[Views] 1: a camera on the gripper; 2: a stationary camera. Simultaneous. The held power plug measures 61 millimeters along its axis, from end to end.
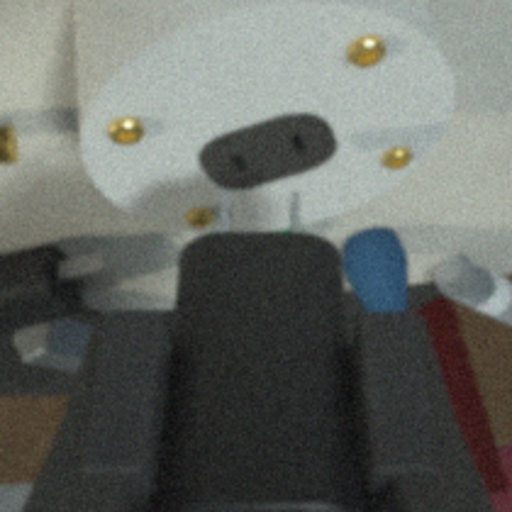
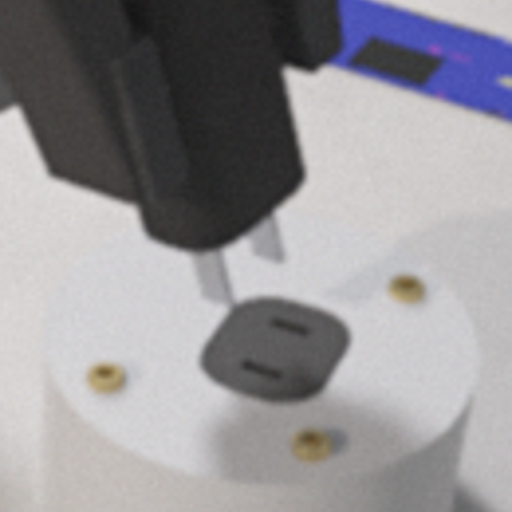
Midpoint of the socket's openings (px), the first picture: (268, 154)
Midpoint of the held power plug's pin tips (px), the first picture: (260, 201)
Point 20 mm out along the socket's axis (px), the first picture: (285, 240)
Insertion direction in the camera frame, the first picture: [-0.16, -0.86, 0.49]
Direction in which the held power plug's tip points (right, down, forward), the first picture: [0.00, -0.74, 0.67]
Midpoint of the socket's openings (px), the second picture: (276, 348)
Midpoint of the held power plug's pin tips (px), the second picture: (245, 280)
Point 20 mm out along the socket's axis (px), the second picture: (285, 252)
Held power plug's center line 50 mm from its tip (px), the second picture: (178, 15)
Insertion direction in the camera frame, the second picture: [-0.02, 0.75, 0.66]
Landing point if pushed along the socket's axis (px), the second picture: (239, 345)
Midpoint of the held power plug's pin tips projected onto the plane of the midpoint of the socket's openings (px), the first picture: (250, 142)
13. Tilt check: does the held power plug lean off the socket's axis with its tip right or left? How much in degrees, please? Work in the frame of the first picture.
Right, 8°
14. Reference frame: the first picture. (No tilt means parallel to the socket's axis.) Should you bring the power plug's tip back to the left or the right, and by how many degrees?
The left, 8°
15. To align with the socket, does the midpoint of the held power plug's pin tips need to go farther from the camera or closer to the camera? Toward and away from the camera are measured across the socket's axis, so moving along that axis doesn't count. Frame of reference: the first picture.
Farther
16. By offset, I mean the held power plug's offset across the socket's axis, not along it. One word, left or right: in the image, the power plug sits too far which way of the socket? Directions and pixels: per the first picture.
left
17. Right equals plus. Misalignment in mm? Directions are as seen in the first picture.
-3.2 mm
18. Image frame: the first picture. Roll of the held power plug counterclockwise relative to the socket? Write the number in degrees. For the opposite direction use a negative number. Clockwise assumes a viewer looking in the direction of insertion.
-19
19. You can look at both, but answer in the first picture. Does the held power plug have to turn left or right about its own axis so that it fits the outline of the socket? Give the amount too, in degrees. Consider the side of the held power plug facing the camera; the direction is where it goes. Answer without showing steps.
Left, 19°
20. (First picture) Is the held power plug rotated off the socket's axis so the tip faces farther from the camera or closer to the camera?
Farther
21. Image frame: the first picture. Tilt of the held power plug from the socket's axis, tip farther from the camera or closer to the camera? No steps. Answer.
Farther
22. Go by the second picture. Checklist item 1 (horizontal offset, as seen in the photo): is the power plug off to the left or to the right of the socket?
Left
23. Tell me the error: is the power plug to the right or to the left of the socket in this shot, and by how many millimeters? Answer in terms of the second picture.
To the left, 6.1 millimeters
